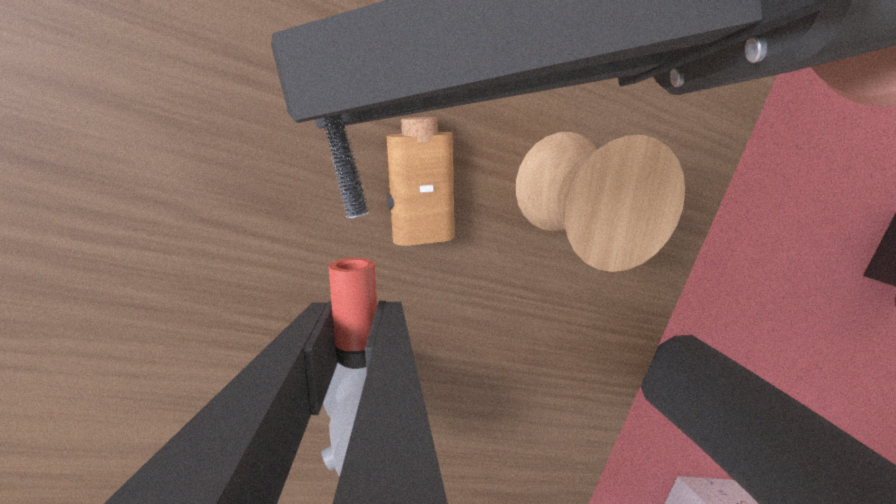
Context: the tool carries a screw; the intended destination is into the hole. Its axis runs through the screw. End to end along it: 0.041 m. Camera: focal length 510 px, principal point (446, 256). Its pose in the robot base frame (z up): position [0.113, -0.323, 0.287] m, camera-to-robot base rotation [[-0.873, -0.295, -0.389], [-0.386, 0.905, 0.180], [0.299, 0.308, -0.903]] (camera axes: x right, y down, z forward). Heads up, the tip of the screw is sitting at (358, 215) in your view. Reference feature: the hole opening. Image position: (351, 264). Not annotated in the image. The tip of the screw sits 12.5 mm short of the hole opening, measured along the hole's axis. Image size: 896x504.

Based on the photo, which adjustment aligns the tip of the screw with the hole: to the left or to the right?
left
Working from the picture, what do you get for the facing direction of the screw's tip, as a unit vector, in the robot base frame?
[-0.56, 0.82, 0.09]
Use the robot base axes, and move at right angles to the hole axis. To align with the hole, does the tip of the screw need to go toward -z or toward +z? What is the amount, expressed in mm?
0.0 mm
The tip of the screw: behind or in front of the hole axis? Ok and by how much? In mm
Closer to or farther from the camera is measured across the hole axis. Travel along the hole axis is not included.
0.3 mm behind
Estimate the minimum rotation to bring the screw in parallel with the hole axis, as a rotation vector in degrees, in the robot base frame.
[-3, -1, -10]
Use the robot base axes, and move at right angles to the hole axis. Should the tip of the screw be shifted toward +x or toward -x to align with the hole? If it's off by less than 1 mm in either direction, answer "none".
+x
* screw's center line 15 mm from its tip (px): (342, 154)
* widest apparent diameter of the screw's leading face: 24 px
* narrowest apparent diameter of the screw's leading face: 4 px
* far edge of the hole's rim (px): (351, 260)
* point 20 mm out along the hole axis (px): (346, 185)
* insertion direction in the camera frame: [0.01, 0.96, 0.29]
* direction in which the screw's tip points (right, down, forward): [0.20, 0.94, 0.29]
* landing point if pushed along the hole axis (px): (361, 263)
